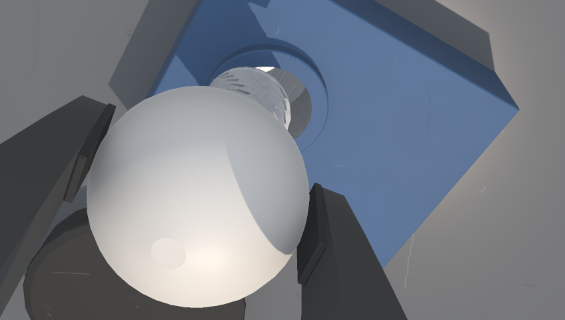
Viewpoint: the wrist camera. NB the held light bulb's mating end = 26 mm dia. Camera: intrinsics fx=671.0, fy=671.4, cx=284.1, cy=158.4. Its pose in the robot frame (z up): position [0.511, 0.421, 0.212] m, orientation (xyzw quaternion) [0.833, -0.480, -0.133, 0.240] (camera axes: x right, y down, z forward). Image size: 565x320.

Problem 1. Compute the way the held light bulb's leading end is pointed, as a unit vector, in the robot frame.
[-0.04, -0.19, -0.98]
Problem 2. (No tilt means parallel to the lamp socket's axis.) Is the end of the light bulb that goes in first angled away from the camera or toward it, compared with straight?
away
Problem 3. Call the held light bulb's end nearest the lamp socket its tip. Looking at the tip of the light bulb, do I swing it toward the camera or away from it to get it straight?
Toward
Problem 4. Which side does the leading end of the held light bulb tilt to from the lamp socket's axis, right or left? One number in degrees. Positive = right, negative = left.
9
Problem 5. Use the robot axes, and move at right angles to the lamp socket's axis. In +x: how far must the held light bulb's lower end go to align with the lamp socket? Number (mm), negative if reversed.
-0.9
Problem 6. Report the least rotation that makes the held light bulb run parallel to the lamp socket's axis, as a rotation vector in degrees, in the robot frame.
[11, -2, 0]
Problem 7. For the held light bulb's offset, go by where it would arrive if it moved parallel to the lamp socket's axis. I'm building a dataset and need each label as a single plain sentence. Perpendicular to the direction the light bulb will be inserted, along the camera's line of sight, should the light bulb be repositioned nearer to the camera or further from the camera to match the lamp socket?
It should be repositioned further from the camera.
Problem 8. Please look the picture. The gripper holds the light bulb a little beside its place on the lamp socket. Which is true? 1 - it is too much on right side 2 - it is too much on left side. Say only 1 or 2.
2
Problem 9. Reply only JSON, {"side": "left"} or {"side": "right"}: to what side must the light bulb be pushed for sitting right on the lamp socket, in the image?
{"side": "right"}
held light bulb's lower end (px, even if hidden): x=247, y=107
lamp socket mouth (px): x=266, y=108
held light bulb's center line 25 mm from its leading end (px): x=229, y=141
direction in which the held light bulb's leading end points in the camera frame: [0.14, -0.41, 0.90]
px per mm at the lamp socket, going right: 3.3
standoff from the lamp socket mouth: 7.0 mm
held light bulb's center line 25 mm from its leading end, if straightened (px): x=244, y=153
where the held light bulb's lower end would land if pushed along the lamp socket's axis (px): x=248, y=97
